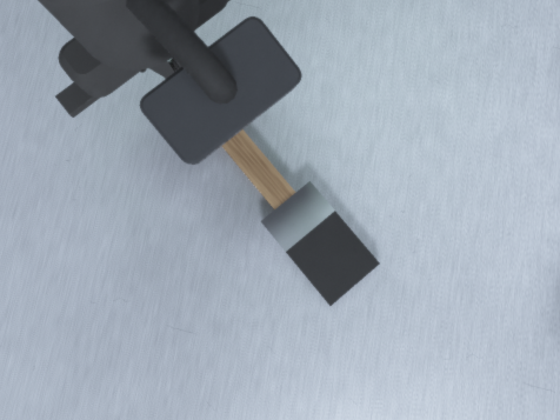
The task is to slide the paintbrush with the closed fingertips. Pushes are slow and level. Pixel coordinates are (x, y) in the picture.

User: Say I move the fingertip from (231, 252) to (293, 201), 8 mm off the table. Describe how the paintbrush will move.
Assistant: It slides along with almost no turn.
